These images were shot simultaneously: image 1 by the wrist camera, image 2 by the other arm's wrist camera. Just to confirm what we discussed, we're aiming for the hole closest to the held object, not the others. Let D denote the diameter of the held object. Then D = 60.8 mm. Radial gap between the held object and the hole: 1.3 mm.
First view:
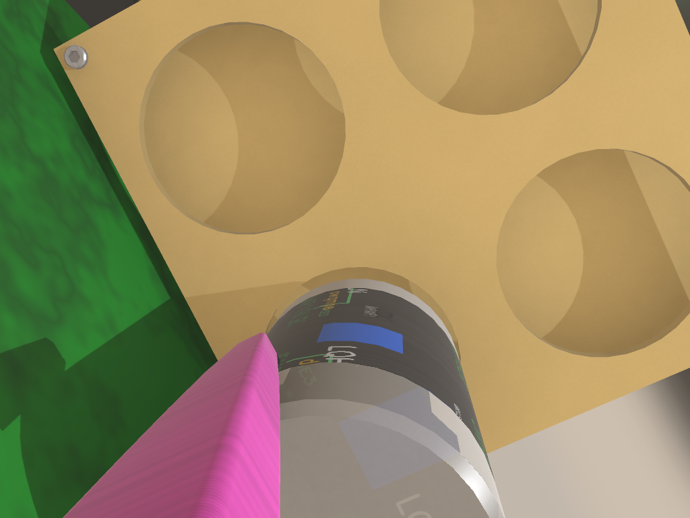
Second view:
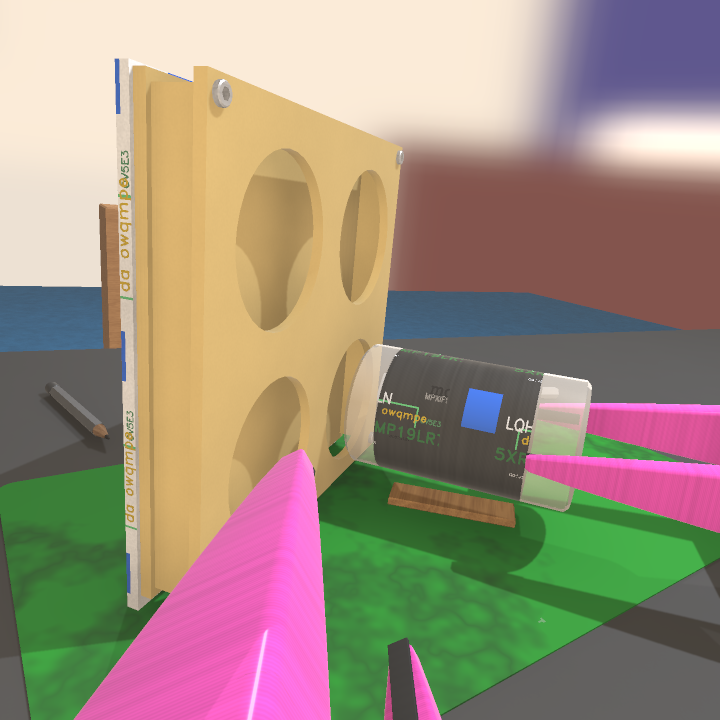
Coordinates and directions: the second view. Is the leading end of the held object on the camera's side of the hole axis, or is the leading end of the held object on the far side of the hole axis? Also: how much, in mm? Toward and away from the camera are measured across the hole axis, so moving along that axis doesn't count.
Far side, 0.5 mm
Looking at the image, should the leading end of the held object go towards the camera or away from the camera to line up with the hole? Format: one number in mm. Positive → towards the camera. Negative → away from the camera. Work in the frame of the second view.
0.5
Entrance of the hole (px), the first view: [359, 365]
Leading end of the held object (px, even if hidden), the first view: [359, 375]
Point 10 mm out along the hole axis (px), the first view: [357, 376]
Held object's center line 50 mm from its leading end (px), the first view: [348, 442]
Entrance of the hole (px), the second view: [351, 399]
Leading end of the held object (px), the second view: [365, 401]
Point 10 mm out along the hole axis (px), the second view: [369, 402]
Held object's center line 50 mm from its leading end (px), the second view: [461, 421]
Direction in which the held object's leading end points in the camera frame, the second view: [-0.93, -0.18, 0.33]
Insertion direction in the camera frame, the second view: [-0.93, -0.18, 0.33]
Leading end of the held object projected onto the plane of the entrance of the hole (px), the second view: [352, 398]
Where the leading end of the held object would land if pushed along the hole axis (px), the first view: [360, 367]
